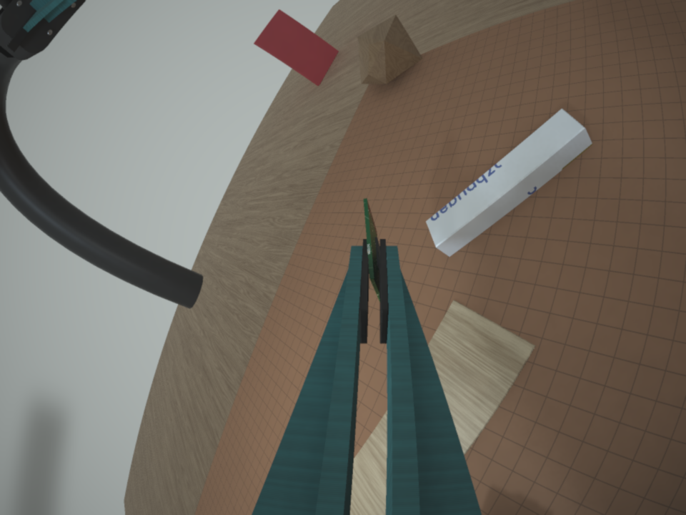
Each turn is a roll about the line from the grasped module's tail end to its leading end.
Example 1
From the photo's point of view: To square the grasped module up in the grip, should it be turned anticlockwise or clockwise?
clockwise
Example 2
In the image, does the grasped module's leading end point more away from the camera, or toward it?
away
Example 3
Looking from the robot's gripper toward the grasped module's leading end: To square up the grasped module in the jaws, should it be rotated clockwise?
yes
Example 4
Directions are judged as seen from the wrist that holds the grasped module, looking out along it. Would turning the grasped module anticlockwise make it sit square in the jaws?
no
